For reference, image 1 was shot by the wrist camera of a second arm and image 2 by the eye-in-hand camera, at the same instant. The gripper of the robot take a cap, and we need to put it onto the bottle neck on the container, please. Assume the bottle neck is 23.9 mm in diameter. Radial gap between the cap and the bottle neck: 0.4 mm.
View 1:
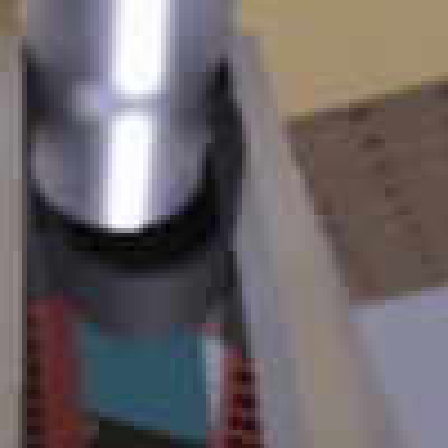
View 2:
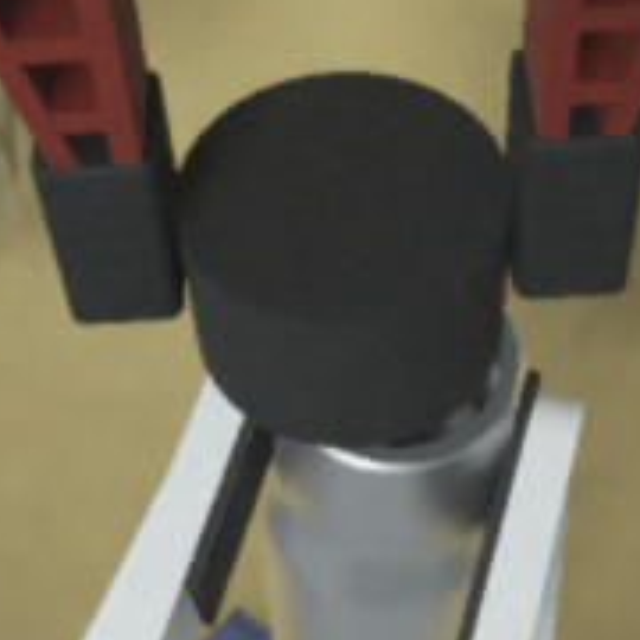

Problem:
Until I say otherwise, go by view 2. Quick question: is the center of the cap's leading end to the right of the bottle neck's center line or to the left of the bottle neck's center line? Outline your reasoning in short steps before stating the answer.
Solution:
Leading end at [349, 318], bottle neck at [396, 351]
Gap along the axis ≈ 5.7 mm
Pushed straight on, it lands at [349, 350]
Its miss has a component of 46.7 px to the left
Scale that way ≈ 10.77 px/mm
Offset = 46.7 / 10.77 = 4.3 mm
Answer: left

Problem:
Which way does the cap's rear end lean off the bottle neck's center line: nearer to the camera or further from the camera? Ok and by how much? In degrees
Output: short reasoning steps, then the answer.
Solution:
Leading end at [349, 318]
10 mm back along its center line: [345, 247]
If it were straight, that would be at [350, 256]
The difference has a component of 9.3 px further from the camera
At about 9.8 px/mm, that's 9.3 / 9.8 = 0.9 mm
Its rear end leans asin(0.9 / 10) = 5° that way, so its leading end points nearer to the camera
Answer: 5° further
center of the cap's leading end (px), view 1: [144, 197]
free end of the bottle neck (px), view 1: [116, 164]
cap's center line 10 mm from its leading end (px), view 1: [144, 236]
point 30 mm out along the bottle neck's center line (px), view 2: [408, 154]
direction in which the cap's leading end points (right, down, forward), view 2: [0.04, 0.68, 0.73]
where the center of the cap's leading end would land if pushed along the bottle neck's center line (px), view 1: [146, 170]
